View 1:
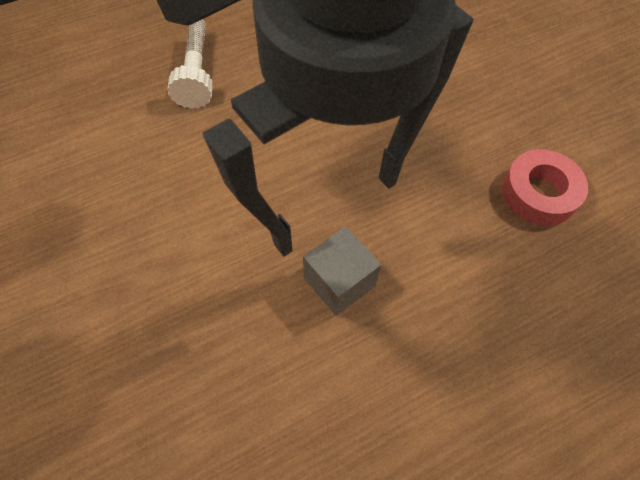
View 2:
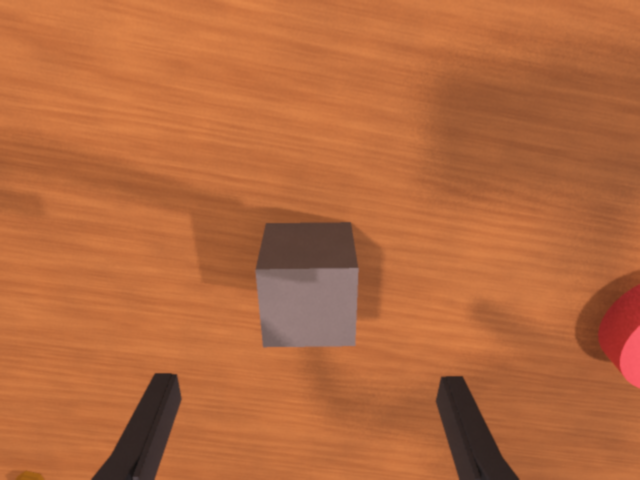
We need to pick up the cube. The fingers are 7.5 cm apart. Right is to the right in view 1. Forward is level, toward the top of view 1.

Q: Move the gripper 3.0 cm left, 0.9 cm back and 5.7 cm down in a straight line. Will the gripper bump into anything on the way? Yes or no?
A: Yes
